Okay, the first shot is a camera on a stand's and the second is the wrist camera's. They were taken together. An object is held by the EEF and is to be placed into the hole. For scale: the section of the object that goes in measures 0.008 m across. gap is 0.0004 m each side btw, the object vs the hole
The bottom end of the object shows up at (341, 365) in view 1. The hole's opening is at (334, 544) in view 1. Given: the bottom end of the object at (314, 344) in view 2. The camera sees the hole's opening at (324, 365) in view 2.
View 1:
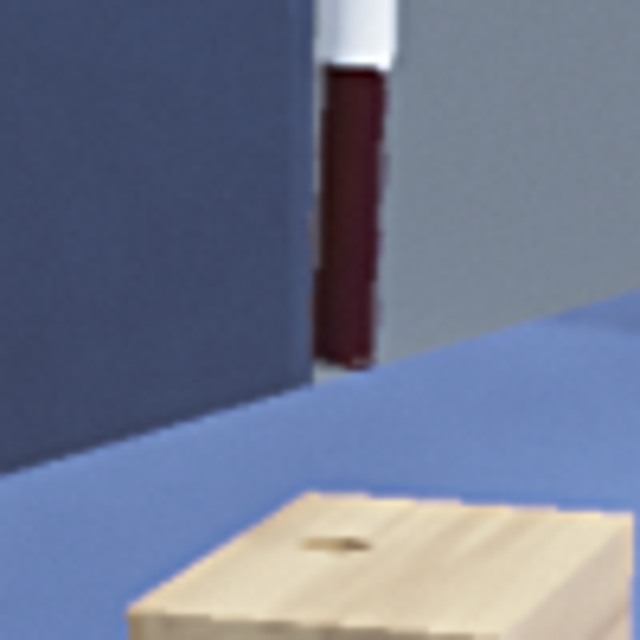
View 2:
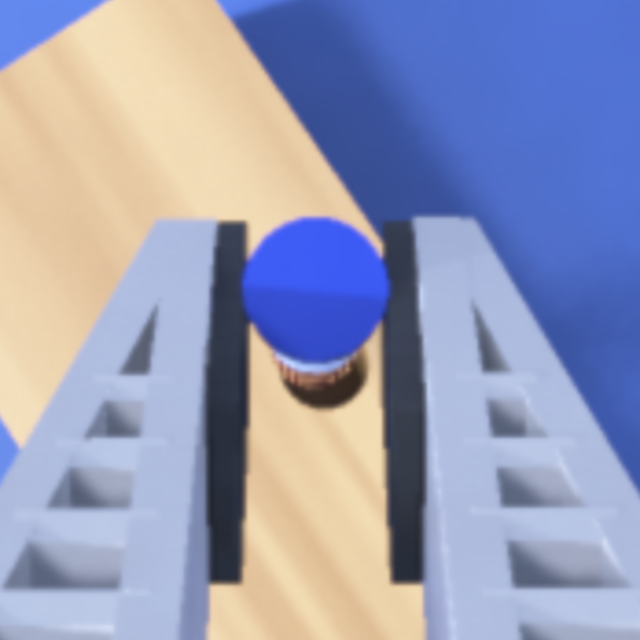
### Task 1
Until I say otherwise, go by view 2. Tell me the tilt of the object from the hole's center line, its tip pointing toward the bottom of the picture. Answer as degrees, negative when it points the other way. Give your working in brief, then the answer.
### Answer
Tip at (314, 344)
50 mm back along its center line: (315, 305)
If it were straight, that would be at (313, 267)
The difference has a component of 37.9 px toward the bottom of the picture
At about 13.69 px/mm, that's 37.9 / 13.69 = 2.8 mm
Its back end leans asin(2.8 / 50) = 3° that way, so its tip points toward the top of the picture
Answer: -3
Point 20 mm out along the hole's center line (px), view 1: (334, 367)
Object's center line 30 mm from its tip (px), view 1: (353, 88)
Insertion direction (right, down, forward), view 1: [-0.03, 0.93, 0.37]
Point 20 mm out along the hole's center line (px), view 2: (325, 342)
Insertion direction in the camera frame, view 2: [0.00, 0.16, 0.99]
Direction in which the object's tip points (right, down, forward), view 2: [0.00, 0.10, 0.99]
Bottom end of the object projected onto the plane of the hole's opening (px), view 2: (314, 367)
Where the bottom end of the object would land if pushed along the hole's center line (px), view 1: (341, 545)
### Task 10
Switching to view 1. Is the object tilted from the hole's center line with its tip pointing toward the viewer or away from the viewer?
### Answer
Toward
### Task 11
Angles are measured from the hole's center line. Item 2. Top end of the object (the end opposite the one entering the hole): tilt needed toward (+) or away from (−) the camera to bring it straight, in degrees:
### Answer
2°
